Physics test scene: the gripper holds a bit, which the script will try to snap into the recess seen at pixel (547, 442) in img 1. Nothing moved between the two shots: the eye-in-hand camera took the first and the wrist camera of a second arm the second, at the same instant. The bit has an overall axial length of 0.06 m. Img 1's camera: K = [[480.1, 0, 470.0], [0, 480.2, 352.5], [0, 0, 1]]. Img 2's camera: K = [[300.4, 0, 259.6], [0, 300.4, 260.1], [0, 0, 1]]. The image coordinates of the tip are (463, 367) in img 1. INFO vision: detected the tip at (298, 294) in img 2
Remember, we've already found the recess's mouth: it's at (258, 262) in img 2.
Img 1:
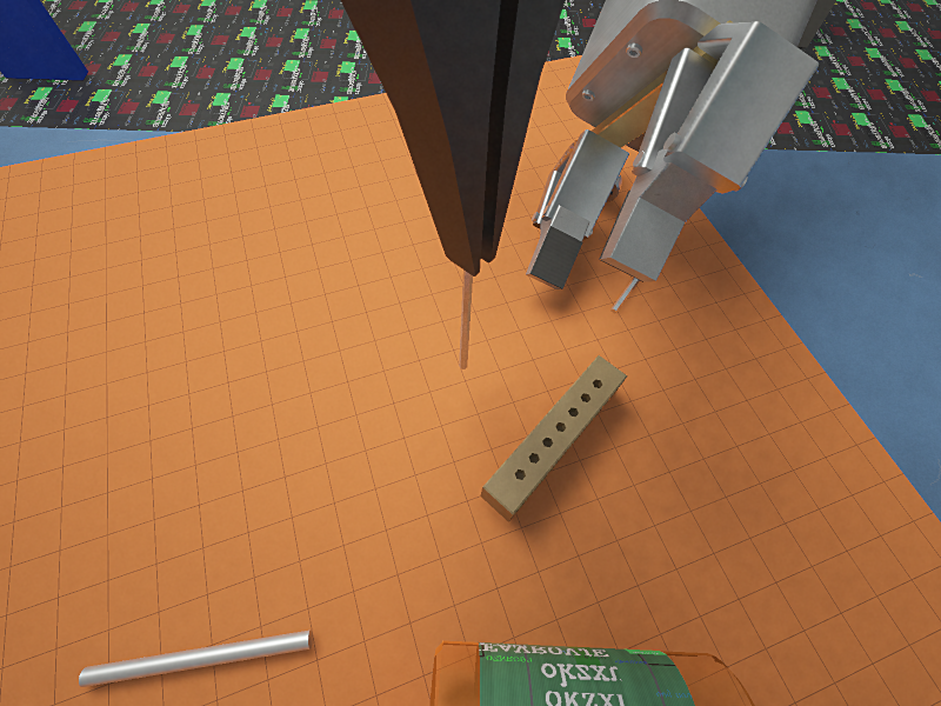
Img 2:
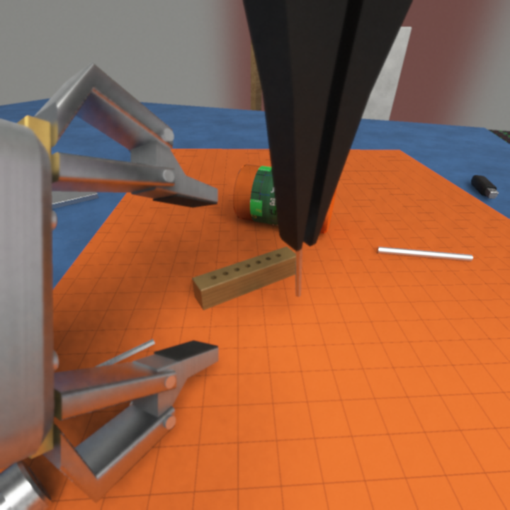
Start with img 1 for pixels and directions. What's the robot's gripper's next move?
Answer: Swing the bit's back end 3° right and 19° closer to the camera, pivoting on its tip. Move the bit 37 mm right and 20 mm closer to the camera. Then push it straight in.
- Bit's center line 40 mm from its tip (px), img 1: (467, 280)
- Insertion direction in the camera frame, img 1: [-0.03, 0.47, 0.88]
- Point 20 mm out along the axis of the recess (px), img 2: (258, 235)
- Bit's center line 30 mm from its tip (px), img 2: (298, 263)
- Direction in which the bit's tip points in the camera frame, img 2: [0.09, 0.59, 0.80]
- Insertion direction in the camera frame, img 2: [-0.02, 0.82, 0.58]
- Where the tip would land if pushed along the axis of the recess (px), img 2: (297, 300)
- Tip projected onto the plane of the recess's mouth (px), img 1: (463, 371)
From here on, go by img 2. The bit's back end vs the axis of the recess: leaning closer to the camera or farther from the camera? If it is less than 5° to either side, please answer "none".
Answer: Closer
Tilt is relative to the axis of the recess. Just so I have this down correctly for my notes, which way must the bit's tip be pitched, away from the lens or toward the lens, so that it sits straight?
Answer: Toward
